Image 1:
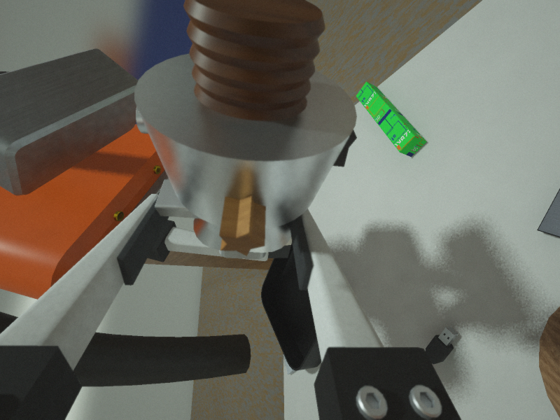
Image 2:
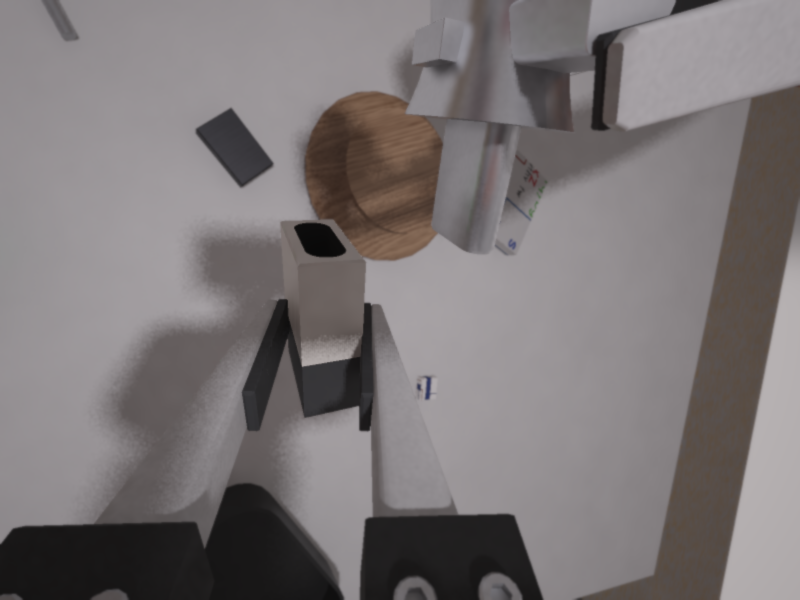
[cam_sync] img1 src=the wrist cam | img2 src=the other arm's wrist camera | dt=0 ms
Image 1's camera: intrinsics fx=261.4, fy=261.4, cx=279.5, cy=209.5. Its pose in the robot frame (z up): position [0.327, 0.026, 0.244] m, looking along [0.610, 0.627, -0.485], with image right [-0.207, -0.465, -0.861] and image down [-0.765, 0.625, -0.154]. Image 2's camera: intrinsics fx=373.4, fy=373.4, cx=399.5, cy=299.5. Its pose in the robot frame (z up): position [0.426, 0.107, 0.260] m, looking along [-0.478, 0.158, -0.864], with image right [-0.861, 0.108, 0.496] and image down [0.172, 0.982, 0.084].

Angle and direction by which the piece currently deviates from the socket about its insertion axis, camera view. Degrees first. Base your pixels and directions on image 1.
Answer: 3° clockwise
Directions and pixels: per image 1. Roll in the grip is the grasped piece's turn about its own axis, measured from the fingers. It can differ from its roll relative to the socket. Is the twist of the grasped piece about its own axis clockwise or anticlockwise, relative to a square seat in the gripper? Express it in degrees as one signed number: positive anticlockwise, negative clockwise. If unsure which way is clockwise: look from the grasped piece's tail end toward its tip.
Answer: 0
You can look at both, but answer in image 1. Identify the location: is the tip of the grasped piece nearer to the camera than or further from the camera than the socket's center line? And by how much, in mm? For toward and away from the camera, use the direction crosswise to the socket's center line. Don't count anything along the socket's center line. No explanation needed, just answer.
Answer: nearer, 24.8 mm
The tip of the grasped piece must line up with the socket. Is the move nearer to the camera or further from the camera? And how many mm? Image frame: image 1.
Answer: further, 24.8 mm
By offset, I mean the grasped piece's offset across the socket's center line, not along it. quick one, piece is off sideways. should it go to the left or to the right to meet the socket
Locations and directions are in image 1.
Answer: to the right
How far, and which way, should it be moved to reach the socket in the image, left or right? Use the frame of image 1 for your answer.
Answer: 10.6 mm right
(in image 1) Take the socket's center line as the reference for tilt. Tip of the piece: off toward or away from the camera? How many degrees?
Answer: Away, 2°
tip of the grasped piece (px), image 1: (242, 252)
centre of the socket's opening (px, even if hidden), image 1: (270, 210)
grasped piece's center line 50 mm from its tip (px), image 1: (248, 154)
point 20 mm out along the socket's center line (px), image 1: (274, 179)
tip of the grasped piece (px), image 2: (459, 238)
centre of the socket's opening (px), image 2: (318, 238)
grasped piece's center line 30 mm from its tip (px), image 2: (493, 50)
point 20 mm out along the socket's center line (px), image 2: (316, 125)
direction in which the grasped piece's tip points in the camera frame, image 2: [-0.11, 0.90, 0.43]
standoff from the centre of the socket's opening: 3.1 mm
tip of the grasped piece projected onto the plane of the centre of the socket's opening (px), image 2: (456, 253)
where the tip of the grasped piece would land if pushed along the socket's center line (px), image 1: (242, 256)
